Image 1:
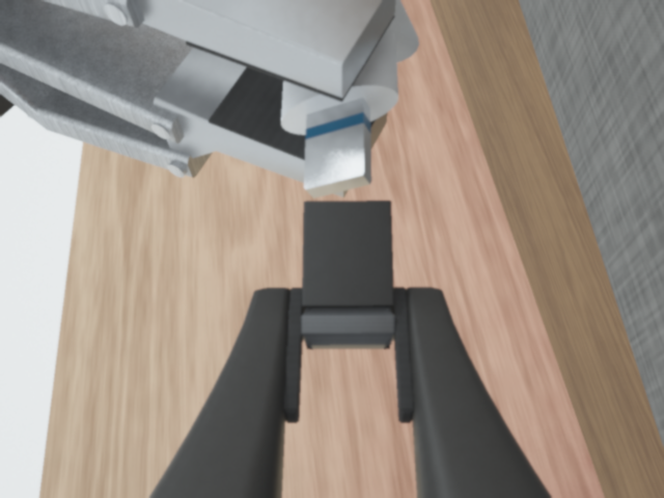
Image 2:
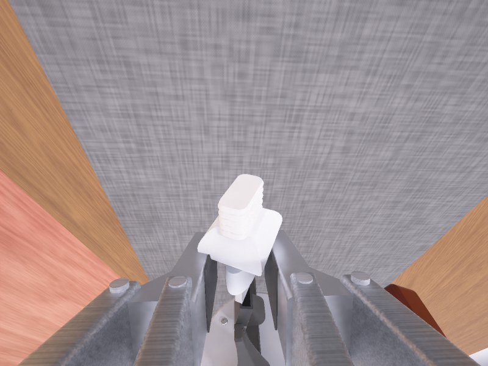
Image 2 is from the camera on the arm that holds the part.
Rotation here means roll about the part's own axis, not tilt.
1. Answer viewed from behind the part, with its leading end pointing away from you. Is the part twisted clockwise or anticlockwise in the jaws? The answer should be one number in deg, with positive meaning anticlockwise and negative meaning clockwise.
-24
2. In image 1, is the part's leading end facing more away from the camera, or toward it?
toward
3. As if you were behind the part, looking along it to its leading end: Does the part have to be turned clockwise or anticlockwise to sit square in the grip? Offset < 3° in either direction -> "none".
anticlockwise
